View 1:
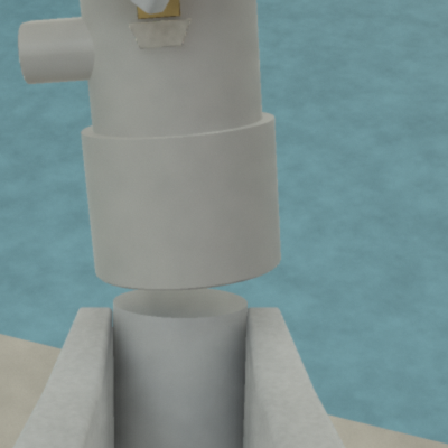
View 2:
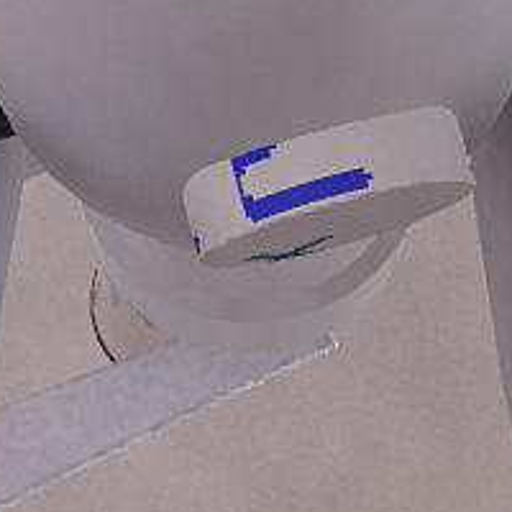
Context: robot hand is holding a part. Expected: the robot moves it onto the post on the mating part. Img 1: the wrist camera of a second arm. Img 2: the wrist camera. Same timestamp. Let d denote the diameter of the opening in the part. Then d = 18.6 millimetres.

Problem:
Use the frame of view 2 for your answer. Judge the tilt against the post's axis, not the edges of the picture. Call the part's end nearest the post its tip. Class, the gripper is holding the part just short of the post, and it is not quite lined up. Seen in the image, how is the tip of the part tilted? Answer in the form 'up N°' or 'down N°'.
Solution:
down 4°
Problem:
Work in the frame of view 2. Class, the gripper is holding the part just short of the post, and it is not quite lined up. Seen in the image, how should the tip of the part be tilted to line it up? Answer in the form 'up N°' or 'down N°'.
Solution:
up 4°
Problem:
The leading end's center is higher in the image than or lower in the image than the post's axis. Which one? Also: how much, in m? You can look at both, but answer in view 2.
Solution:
Lower, 0.002 m
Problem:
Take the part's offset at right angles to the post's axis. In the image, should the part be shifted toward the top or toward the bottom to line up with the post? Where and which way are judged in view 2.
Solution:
Toward the top
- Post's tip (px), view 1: (180, 301)
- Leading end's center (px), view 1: (188, 266)
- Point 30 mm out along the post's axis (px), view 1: (183, 57)
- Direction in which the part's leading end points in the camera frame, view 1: [0.08, 0.93, 0.35]
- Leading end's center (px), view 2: (249, 192)
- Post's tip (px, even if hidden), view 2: (272, 176)
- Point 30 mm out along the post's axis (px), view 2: (311, 122)
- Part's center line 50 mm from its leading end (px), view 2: (252, 25)
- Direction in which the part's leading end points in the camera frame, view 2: [-0.03, 0.22, 0.98]
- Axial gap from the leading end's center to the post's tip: 0.005 m
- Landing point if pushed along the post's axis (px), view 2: (244, 200)
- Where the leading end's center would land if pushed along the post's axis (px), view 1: (187, 306)
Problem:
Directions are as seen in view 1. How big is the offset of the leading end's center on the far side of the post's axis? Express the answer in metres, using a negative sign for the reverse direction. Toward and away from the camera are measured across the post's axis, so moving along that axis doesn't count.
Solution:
-0.002
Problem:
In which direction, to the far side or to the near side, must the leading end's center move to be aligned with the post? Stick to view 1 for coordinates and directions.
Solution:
Far side
